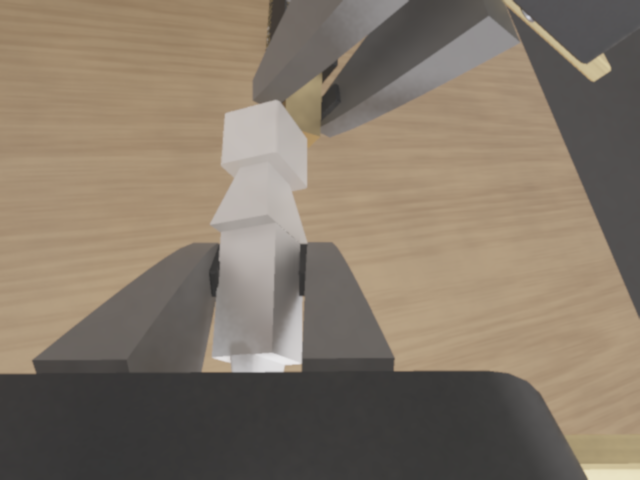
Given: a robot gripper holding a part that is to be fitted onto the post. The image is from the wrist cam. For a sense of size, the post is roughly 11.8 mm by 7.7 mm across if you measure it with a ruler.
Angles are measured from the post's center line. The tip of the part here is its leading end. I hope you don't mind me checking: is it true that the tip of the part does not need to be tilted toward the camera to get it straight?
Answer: No
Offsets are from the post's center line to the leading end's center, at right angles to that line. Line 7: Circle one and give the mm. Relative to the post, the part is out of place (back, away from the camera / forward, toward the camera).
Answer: Forward, toward the camera, 8.1 mm
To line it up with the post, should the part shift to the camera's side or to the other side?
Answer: the other side
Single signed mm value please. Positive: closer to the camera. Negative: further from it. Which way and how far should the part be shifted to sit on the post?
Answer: -8.1
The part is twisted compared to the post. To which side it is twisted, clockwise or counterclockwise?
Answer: Clockwise
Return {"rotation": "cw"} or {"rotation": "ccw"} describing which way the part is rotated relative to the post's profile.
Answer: {"rotation": "cw"}
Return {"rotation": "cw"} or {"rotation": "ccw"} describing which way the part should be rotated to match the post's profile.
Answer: {"rotation": "ccw"}
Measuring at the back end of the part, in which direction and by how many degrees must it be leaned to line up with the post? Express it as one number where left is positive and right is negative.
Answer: +2°
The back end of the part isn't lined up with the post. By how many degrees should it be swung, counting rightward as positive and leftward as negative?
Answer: -2°
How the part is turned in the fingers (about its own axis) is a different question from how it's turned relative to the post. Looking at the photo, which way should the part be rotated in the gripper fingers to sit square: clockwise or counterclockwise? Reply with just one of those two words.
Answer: clockwise
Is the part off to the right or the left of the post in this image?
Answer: The left
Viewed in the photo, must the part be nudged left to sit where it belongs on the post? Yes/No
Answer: No
